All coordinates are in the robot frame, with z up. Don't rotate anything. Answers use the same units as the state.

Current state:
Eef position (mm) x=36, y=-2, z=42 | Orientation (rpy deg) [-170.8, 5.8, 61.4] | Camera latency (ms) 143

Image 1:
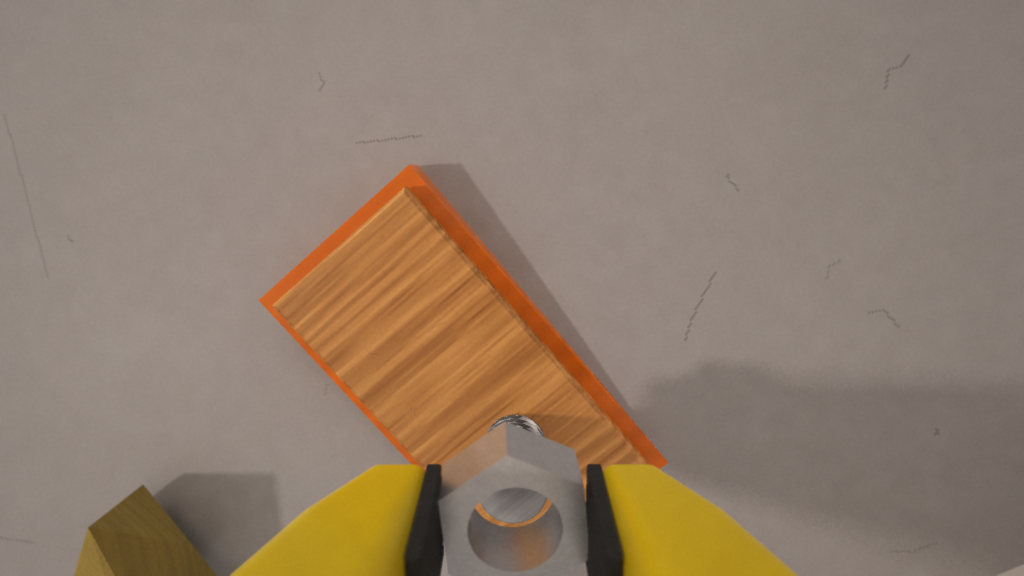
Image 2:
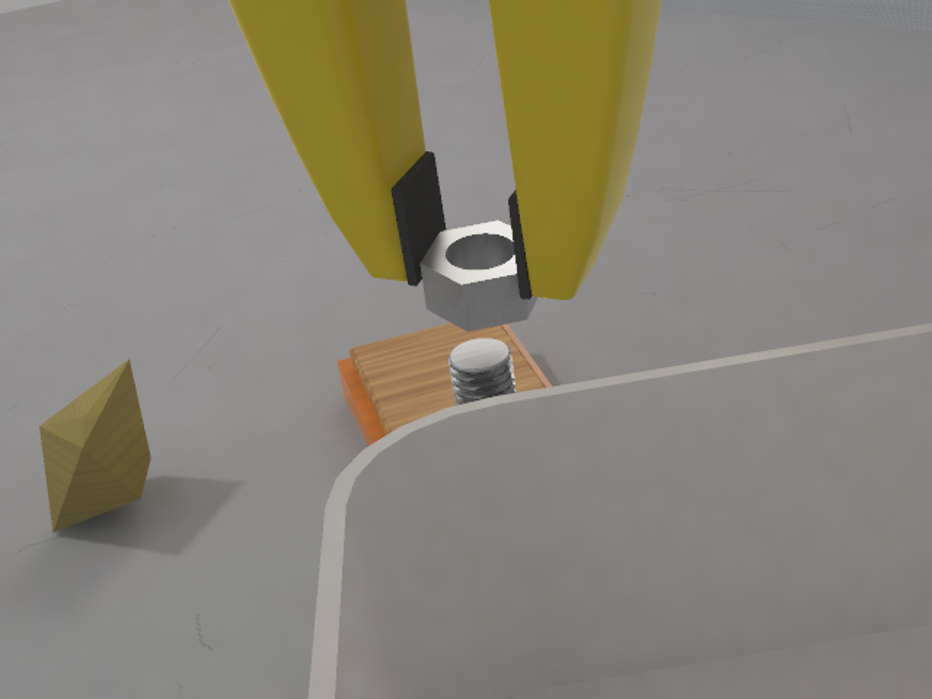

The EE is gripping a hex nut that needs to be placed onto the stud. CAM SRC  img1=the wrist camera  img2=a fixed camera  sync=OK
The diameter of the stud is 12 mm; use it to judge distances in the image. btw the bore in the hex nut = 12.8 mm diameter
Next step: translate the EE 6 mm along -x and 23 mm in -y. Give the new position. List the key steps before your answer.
Now at x=36, y=-2, z=42
Move by x=-6, y=-23, z=0
x: 36 - 6 = 30
y: -2 - 23 = -25
z: 42 + 0 = 42
Final answer: x=30, y=-25, z=42
